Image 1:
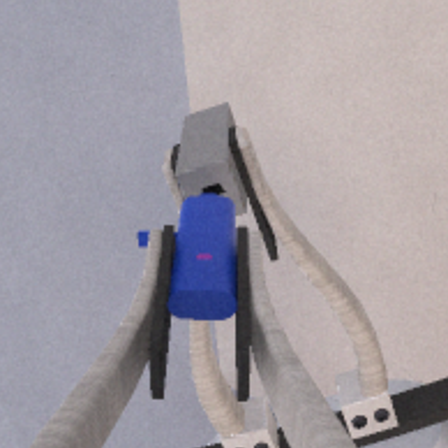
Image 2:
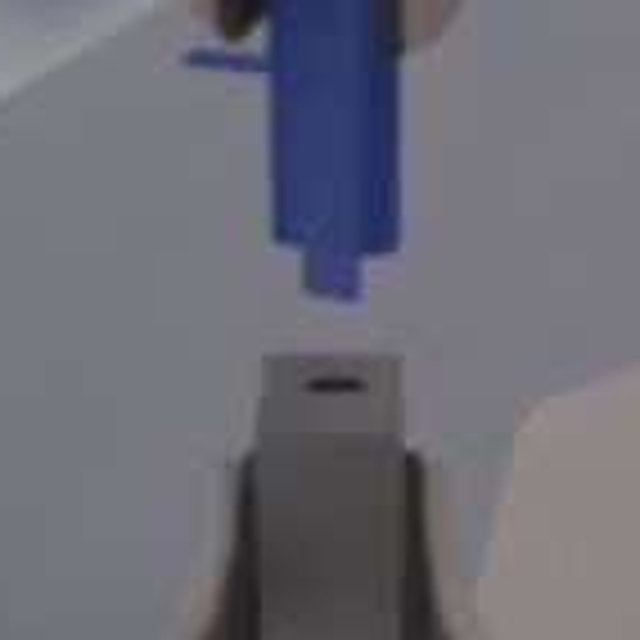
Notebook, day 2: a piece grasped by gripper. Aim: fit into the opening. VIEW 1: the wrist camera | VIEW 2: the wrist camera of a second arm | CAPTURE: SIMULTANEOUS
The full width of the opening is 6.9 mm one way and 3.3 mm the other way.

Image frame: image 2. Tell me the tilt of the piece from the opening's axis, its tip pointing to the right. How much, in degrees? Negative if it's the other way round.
0
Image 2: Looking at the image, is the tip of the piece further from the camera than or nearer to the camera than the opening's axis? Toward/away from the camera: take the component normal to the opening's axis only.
further
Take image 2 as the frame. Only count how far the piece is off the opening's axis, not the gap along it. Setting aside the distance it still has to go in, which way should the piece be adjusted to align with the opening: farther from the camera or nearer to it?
Nearer
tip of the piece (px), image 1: (208, 199)
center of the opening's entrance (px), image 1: (212, 190)
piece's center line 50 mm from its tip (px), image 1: (203, 293)
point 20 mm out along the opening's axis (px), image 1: (210, 221)
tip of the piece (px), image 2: (335, 293)
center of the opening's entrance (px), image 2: (336, 385)
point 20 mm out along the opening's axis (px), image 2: (334, 215)
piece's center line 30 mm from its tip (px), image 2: (333, 22)
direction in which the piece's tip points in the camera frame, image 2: [0.00, 0.95, 0.30]
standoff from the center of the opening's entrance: 10.1 mm
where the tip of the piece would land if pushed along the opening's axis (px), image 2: (336, 376)
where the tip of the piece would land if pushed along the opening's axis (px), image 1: (209, 184)
